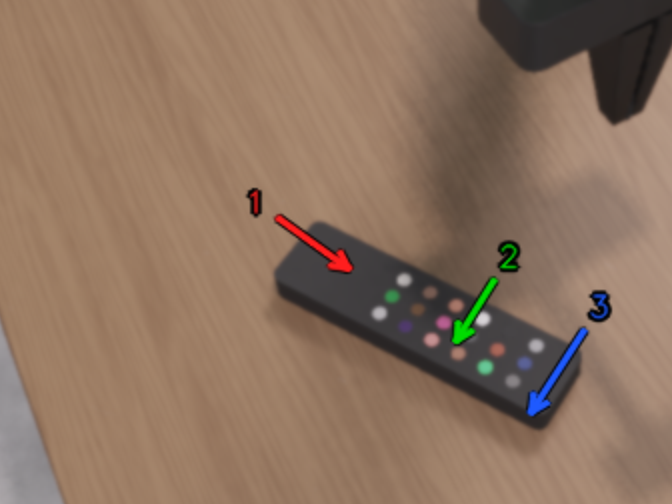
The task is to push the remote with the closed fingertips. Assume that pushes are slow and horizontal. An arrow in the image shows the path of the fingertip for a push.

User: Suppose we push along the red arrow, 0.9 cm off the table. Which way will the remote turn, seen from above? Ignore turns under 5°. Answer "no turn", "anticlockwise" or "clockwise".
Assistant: no turn
